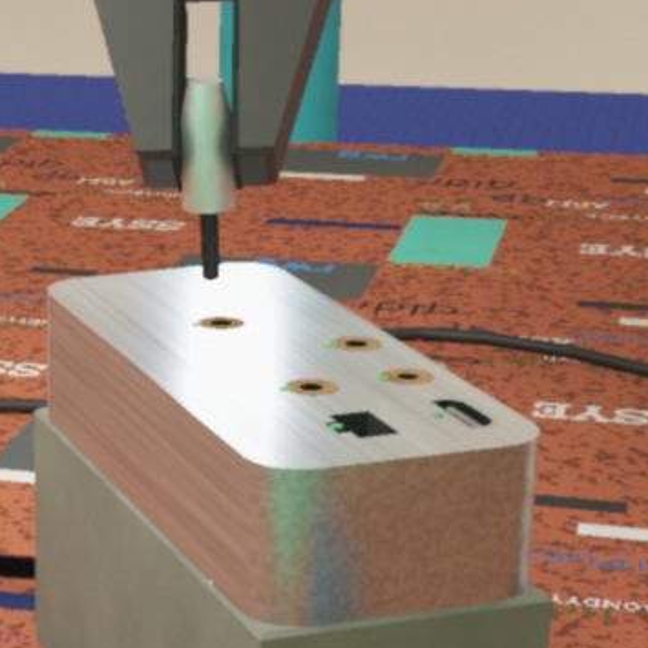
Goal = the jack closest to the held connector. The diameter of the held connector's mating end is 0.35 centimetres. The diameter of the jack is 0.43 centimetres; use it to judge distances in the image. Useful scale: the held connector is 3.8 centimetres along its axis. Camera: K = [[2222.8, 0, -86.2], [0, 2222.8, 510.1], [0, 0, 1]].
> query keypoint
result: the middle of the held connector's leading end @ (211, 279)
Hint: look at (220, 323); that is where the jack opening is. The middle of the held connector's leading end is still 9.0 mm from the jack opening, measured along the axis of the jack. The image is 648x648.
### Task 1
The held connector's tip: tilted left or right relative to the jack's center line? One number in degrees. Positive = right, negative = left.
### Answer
2.7
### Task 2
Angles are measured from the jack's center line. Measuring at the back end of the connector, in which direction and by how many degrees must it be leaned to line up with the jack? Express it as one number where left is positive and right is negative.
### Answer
-2.7°
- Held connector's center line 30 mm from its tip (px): (206, 122)
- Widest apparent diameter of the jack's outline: 22 px
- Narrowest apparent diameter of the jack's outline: 6 px
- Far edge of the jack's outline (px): (221, 320)
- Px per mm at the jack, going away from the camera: 1.5
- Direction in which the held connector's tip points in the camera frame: [0.08, 0.93, 0.36]
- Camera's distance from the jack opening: 43.3 cm
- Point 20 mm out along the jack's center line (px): (223, 221)
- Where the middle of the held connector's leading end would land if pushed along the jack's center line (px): (210, 324)
